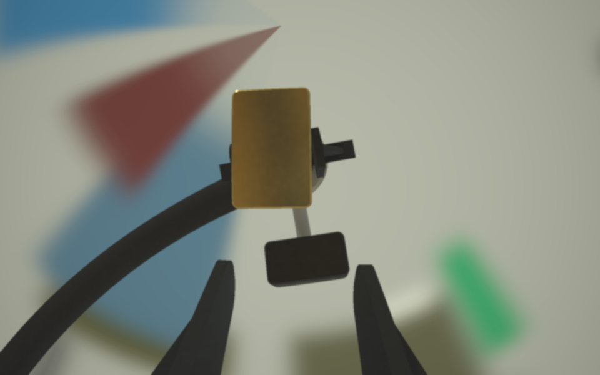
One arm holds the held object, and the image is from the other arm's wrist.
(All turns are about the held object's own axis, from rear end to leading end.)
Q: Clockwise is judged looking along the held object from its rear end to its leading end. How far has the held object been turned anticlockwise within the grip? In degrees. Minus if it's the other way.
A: 9

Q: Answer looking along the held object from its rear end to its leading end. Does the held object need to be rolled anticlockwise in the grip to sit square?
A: no

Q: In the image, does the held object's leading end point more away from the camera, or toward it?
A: toward
